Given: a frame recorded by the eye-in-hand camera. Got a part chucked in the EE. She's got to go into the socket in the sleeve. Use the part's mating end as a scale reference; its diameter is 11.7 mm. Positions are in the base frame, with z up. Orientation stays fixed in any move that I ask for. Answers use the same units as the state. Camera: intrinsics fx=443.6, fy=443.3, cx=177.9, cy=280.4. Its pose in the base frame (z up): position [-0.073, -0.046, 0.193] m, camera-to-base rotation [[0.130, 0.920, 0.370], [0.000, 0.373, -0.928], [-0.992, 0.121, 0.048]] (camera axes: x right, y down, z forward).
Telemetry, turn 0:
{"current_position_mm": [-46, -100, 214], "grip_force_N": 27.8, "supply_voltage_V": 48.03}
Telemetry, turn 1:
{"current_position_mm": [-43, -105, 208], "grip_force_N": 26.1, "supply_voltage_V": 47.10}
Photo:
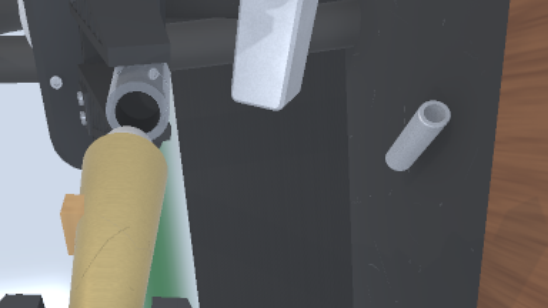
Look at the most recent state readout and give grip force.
26.1 N
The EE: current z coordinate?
208 mm
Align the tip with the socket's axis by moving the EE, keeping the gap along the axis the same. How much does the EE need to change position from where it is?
[4, -2, 0]
